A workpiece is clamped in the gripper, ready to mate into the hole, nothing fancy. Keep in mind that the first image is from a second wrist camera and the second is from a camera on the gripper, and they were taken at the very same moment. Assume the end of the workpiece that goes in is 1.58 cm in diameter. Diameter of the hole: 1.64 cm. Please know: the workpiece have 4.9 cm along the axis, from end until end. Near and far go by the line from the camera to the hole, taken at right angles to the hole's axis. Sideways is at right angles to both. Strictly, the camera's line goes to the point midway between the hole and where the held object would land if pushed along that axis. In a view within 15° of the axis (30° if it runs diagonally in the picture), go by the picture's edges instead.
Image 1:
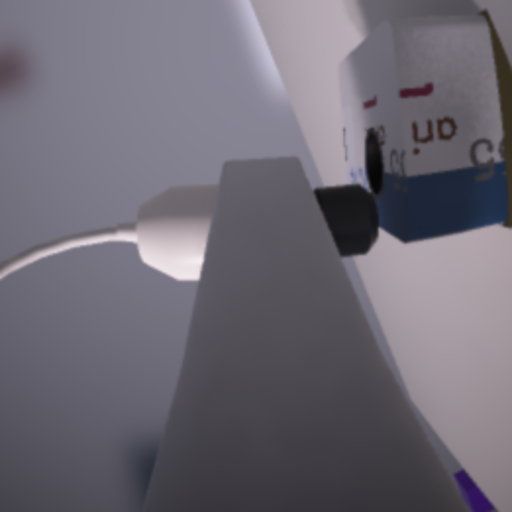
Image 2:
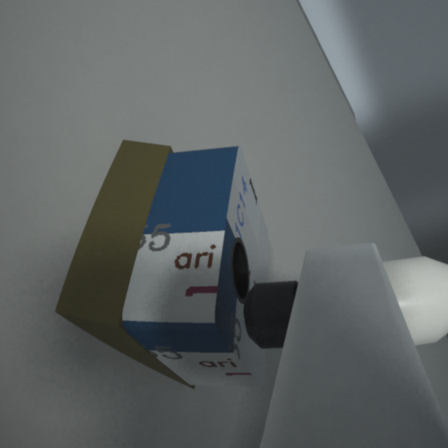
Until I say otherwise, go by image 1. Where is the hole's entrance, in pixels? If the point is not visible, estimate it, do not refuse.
[373, 164]

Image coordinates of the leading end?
[372, 217]

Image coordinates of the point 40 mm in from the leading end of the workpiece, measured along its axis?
[185, 231]

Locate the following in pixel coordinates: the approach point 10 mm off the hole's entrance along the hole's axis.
[336, 168]

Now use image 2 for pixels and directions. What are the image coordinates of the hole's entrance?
[240, 270]

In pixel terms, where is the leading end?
[250, 316]

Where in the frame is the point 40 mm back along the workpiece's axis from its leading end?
[421, 300]

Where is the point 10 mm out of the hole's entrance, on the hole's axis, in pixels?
[275, 268]

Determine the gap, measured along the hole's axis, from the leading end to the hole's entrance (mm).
6 mm

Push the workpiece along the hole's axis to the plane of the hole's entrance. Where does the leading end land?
[224, 316]

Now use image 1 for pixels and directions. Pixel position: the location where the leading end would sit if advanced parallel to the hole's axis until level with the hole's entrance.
[400, 213]

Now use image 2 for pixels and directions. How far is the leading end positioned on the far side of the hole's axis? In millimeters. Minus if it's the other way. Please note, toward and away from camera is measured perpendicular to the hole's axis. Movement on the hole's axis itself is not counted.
-19

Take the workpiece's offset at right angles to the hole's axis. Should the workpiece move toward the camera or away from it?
away

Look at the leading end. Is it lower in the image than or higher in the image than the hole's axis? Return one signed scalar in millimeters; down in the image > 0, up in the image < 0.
12

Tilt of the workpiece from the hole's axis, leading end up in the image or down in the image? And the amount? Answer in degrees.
0°

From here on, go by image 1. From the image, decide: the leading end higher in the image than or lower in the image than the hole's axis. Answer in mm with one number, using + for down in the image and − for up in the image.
13

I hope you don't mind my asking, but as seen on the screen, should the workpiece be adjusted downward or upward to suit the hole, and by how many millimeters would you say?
Upward, 13 mm
